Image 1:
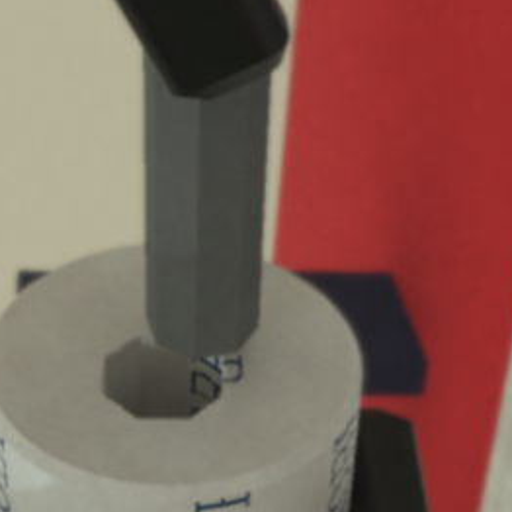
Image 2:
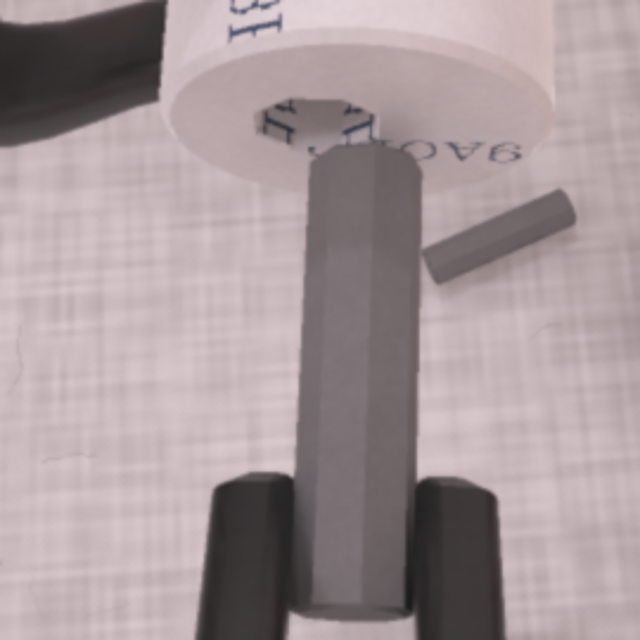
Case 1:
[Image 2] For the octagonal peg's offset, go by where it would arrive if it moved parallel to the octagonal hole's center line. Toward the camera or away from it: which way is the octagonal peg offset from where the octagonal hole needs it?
Away

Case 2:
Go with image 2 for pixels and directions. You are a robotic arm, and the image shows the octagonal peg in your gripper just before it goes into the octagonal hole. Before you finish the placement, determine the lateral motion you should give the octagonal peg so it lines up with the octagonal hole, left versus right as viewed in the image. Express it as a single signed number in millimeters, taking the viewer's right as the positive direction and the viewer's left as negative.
-4.2 mm
